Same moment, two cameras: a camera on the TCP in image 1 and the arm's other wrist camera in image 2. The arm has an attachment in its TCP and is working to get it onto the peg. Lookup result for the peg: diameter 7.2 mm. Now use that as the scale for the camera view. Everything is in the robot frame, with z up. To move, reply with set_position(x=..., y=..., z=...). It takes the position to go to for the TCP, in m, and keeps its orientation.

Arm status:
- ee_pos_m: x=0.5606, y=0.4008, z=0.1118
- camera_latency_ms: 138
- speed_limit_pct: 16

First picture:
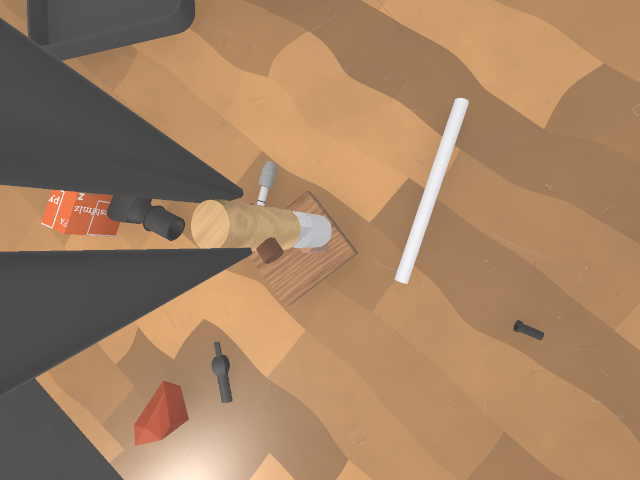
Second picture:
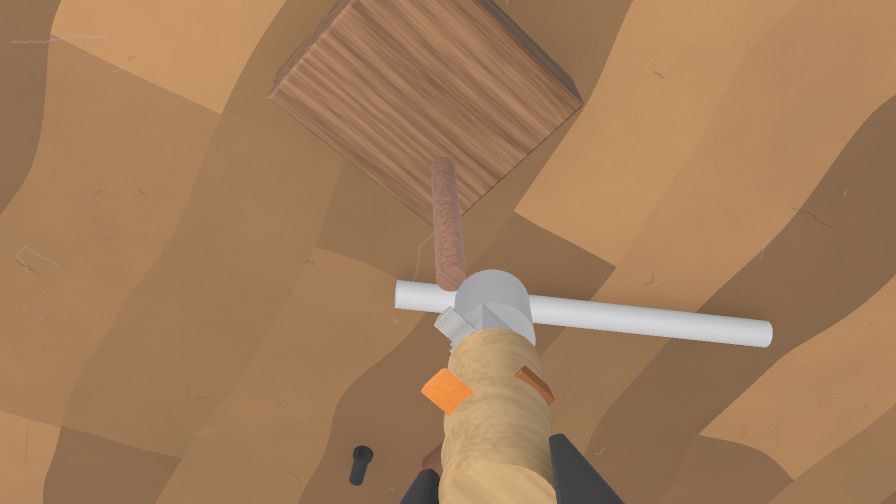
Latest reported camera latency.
138 ms
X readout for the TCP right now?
0.5606 m
